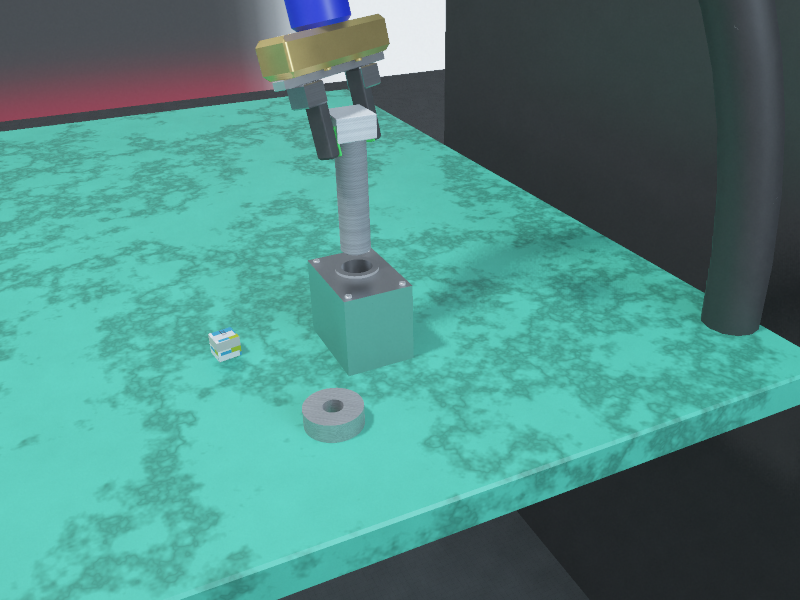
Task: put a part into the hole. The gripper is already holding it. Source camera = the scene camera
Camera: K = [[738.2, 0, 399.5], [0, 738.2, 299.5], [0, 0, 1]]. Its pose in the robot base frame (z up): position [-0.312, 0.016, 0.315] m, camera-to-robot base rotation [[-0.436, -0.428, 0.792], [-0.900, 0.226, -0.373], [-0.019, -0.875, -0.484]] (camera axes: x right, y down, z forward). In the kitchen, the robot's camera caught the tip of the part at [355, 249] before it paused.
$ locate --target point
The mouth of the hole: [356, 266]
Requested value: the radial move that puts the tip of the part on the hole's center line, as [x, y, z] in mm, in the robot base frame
[0.1, -0.2, 0.0]

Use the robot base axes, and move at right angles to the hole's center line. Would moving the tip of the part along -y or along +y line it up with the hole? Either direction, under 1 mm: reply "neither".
neither

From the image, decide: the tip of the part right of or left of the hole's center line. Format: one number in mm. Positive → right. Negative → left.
-0.1

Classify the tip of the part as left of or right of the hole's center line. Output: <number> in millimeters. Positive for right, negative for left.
-0.1

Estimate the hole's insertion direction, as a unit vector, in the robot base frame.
[0.00, 0.00, -1.00]

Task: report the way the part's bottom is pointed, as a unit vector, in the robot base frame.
[0.00, 0.00, -1.00]

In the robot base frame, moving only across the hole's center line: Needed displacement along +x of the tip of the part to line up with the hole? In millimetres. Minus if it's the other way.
0.1

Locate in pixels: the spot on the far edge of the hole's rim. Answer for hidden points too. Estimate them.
[356, 259]

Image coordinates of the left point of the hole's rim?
[341, 266]

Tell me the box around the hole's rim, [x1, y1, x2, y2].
[341, 259, 372, 273]

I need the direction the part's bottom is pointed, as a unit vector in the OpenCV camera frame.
[0.02, 0.87, 0.49]

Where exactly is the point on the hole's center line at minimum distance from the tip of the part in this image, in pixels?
[356, 249]

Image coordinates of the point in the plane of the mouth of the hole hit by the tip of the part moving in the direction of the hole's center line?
[356, 266]
